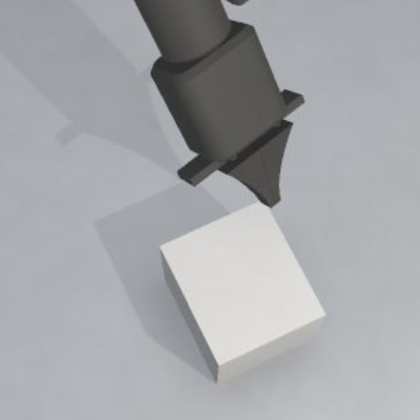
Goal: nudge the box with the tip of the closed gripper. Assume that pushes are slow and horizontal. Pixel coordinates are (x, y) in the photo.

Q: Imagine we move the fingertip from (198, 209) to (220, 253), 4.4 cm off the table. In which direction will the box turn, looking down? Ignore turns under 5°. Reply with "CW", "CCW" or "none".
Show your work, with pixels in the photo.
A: In the photo, it goes mostly down.
The center of mass is at (239, 295).
The push's line passes through the center of mass.
Pushing down, through the center of mass, slides it with almost no turn.
Answer: none
